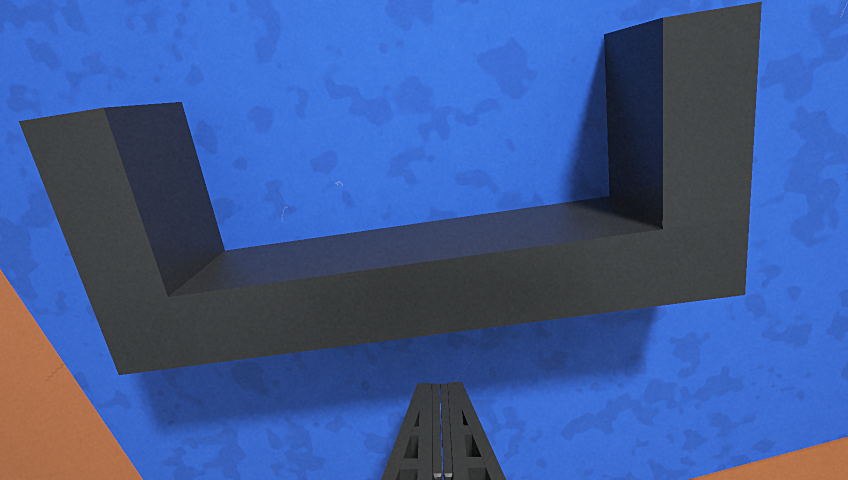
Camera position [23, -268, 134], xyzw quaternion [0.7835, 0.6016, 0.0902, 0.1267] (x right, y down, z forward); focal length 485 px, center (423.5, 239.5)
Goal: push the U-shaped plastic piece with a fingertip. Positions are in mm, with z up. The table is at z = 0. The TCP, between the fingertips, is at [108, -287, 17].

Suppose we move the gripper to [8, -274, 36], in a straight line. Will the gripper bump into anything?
Yes

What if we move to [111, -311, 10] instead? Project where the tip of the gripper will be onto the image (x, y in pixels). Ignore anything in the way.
[366, 413]

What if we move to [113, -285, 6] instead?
[449, 393]
